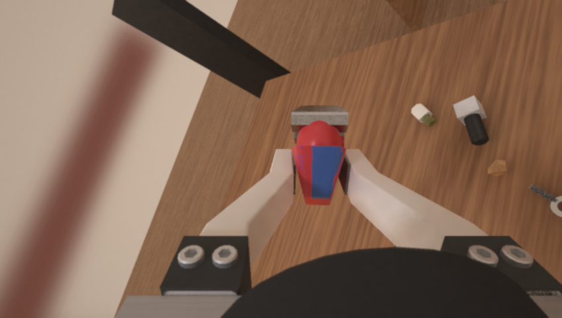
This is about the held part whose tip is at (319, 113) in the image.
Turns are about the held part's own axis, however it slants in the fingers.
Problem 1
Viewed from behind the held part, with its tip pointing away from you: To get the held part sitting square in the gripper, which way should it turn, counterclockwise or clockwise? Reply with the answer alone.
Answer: clockwise
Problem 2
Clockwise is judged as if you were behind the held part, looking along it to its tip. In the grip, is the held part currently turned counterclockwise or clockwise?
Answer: counterclockwise
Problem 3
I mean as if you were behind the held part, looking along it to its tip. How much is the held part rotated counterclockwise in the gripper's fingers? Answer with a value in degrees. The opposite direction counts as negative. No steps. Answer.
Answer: 6.9
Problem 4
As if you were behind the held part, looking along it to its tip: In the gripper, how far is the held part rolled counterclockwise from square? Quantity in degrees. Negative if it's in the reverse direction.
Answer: 6.9
